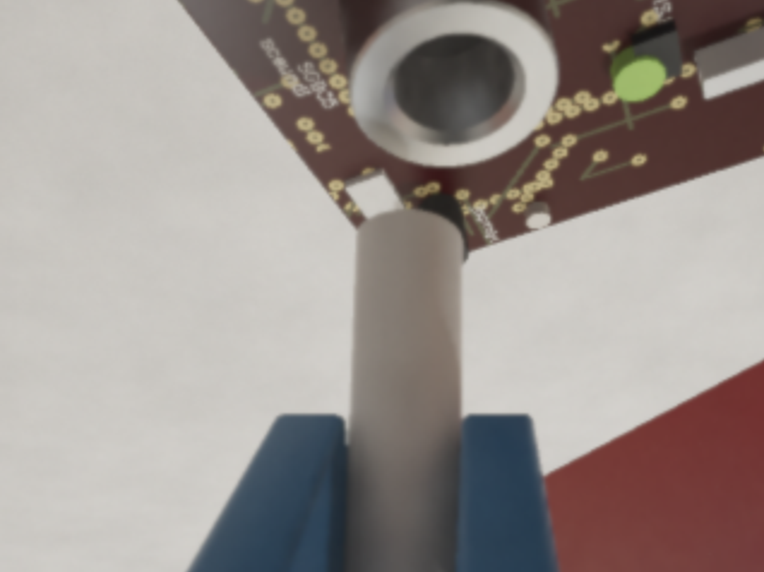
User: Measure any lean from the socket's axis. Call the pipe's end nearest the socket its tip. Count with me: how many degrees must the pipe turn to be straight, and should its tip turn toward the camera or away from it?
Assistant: 3 degrees, away from the camera.
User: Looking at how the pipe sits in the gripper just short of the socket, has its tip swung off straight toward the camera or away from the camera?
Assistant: Its tip has swung 3° toward the camera.
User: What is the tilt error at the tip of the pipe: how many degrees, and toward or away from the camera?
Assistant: 3° toward the camera
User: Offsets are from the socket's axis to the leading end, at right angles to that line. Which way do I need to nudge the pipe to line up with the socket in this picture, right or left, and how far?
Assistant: Right, 7.6 mm
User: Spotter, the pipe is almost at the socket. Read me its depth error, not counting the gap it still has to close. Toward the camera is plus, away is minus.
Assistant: -11.8 mm
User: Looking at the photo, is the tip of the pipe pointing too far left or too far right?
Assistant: It's pointing too far right.
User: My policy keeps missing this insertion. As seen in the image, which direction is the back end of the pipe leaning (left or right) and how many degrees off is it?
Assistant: Left, 8 degrees
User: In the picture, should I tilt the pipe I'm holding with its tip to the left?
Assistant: Yes
